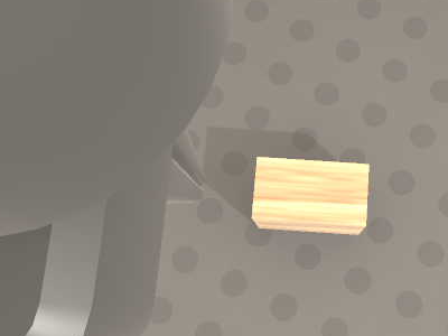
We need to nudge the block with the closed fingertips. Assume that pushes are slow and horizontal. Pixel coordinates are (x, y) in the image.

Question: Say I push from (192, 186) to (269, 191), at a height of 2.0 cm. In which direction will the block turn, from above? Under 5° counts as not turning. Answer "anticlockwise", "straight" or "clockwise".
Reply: straight
